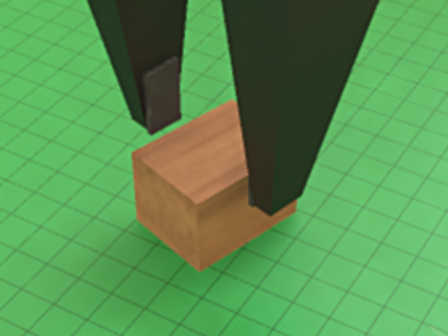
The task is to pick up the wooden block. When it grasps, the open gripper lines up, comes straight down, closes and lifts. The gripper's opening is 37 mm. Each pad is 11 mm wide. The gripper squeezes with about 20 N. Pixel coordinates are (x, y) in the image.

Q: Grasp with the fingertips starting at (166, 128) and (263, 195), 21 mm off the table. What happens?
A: It's held firmly, and lifts cleanly.
